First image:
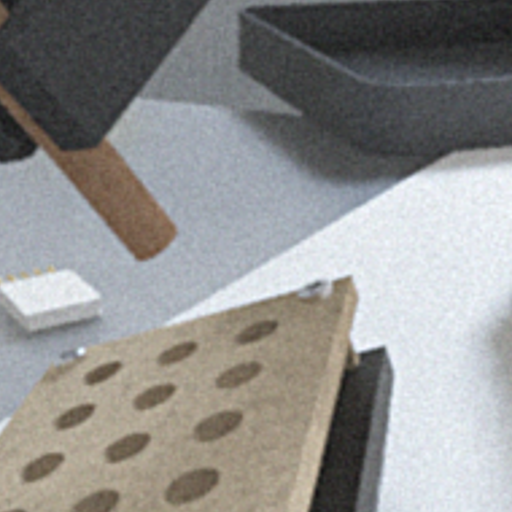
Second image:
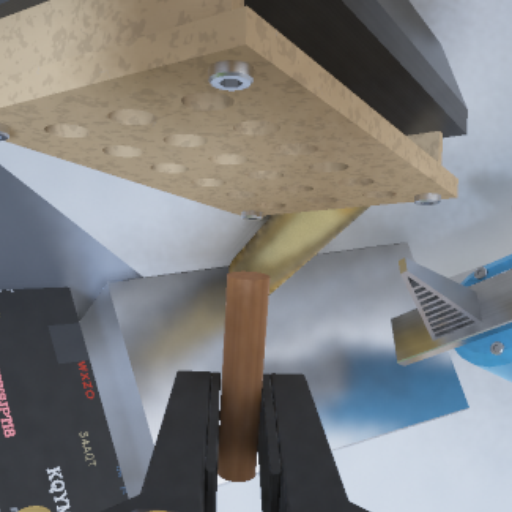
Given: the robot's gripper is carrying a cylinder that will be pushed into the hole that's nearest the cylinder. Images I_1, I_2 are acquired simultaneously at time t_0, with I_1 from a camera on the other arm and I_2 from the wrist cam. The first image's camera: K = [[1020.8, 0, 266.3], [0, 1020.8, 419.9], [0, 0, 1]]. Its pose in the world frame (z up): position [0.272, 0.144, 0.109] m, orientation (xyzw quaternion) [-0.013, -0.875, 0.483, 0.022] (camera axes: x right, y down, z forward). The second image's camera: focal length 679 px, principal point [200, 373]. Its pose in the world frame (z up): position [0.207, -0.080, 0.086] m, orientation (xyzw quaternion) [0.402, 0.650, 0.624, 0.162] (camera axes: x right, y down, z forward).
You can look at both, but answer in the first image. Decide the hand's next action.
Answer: Tilt the cylinder's rear end 14.4 deg right and 8.6 deg away from the camera, pivoting on its tip. Move the cylinder 3.2 mm right and 1.6 mm away from the camera. Then guide it straight in.
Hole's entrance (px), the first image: [237, 375]
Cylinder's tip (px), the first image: [156, 243]
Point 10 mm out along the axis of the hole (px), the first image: [213, 318]
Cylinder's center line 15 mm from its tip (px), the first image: [88, 160]
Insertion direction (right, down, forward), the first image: [0.35, 0.83, 0.44]
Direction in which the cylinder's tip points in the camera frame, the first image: [0.54, 0.63, 0.56]
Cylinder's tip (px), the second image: [248, 275]
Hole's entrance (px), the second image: [256, 128]
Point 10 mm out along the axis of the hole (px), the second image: [254, 188]
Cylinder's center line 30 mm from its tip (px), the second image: [238, 432]
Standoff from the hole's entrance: 24.2 mm
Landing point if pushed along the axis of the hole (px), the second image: [252, 134]
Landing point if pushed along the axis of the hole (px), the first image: [220, 387]
